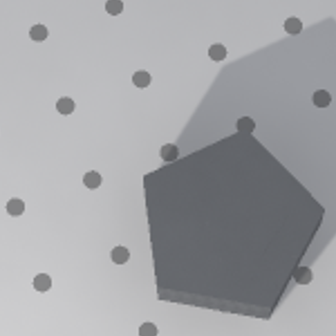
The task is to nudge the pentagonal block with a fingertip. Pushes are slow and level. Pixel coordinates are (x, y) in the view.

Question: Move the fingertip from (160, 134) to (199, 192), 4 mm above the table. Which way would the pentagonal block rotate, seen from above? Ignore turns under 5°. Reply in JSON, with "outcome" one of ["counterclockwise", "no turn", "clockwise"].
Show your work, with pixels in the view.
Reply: In the view, it goes mostly down.
The center of mass is at (227, 228).
The push's line passes through the center of mass.
Pushing down, through the center of mass, slides it with almost no turn.
Answer: {"outcome": "no turn"}
